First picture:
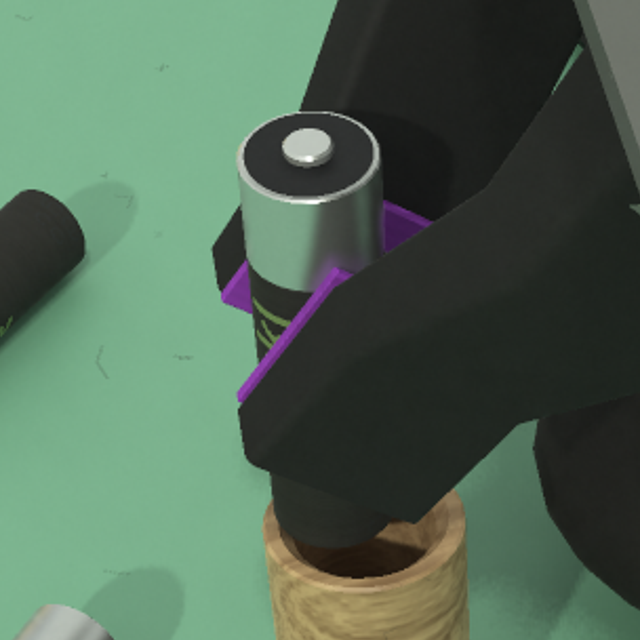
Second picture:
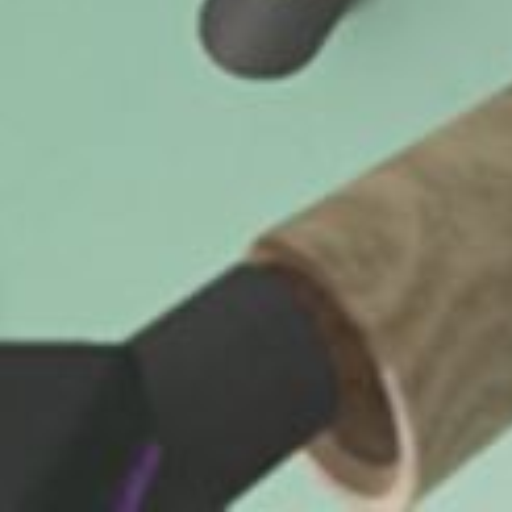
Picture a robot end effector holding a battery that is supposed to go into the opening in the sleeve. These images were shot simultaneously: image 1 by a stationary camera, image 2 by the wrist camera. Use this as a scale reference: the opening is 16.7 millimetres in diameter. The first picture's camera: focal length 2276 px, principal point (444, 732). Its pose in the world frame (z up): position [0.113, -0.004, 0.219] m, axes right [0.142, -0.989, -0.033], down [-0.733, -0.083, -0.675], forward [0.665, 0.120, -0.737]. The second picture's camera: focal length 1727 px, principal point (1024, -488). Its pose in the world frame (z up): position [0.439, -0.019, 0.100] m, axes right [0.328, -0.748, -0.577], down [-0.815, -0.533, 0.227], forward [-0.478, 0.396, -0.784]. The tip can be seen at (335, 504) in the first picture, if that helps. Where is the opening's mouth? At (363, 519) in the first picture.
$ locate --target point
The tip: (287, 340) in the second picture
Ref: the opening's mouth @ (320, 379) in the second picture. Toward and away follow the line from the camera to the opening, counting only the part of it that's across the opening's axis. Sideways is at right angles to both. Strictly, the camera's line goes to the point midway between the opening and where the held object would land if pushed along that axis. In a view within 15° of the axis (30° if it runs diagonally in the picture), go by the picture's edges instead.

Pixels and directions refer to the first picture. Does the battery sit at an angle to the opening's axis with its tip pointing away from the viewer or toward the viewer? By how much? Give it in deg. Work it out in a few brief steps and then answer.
If it were straight, the battery would be seen about 48° from end-on
It's seen about 44° from end-on
Its back end leans 48 - 44 = 4° toward the viewer, so its tip points away from the viewer
Answer: away, 4 degrees

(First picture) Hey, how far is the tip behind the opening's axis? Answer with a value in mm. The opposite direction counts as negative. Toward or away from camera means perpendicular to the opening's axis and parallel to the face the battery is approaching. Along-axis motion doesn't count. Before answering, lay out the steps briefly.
The first picture: tip at (335, 504), opening at (363, 519)
The second picture: tip at (287, 340), opening at (320, 379)
Let g be the gap along the axis, d the offset away from the first picture's camera, and s the offset to the right in the first picture
s ≈ -3.1 mm
In the first picture it looks 1.9 mm out along the axis: 0.74 g + 0.67 d + 0.01 s = 1.9
In the second picture it looks 0.7 mm out along the axis: 0.93 g - 0.3 d - 0.22 s = 0.7
Solving: g = 0.7 mm, d = 2.1 mm
Answer: 2.1
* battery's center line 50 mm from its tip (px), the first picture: (308, 153)
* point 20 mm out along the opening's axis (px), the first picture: (353, 382)
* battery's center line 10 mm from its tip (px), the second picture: (162, 433)
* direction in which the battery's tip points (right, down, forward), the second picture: [0.58, -0.31, 0.76]
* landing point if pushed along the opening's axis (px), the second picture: (296, 334)
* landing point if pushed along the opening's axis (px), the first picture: (335, 509)
